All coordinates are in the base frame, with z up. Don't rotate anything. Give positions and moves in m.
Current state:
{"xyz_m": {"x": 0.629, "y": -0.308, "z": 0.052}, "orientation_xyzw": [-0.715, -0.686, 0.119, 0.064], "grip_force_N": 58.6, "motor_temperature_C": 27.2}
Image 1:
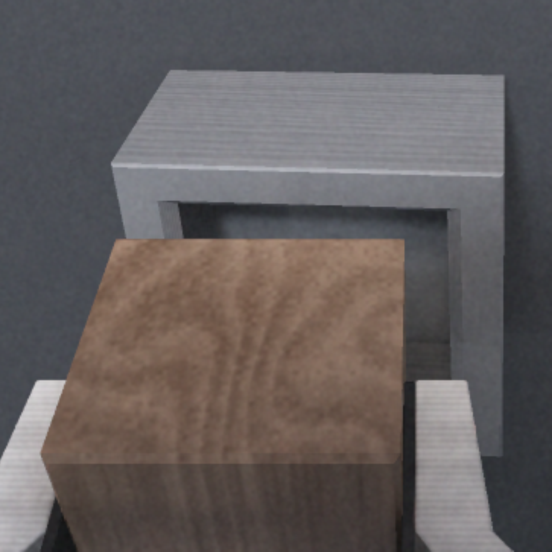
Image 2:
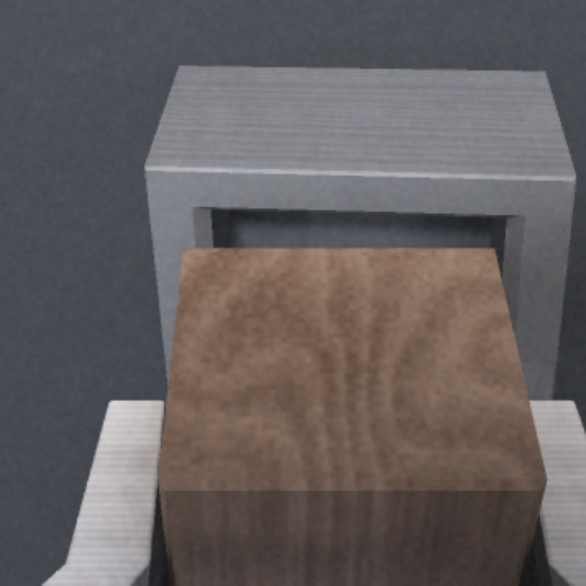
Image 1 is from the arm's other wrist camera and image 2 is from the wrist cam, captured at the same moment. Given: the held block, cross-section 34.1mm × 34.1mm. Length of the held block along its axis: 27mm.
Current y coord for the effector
-0.308

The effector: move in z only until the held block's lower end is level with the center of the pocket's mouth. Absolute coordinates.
{"x": 0.629, "y": -0.308, "z": 0.038}
